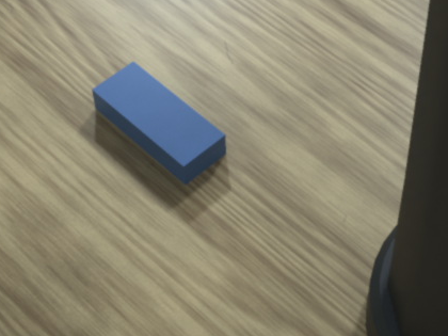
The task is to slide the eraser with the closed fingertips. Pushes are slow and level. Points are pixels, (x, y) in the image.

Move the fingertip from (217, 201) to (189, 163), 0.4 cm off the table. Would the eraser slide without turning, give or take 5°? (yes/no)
yes
